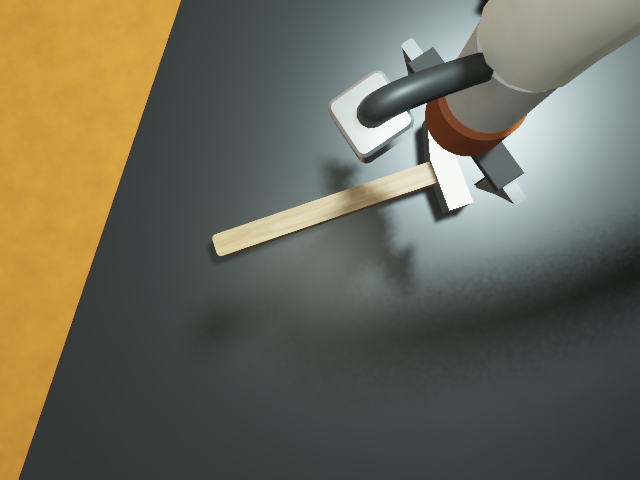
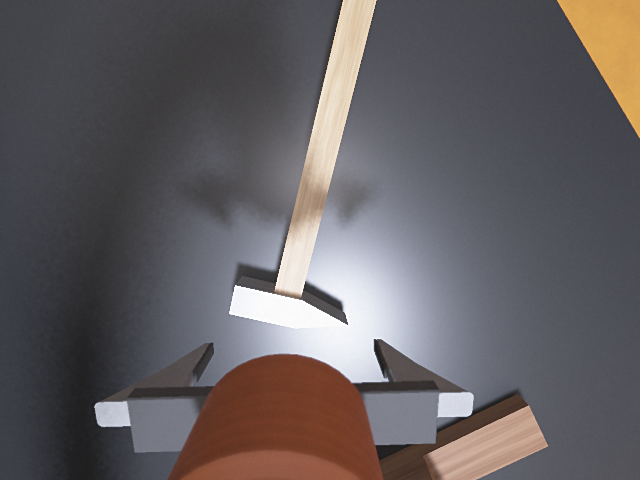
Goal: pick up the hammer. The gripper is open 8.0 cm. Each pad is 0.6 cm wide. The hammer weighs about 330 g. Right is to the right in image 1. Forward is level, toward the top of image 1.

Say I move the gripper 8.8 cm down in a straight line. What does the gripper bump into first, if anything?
The hammer
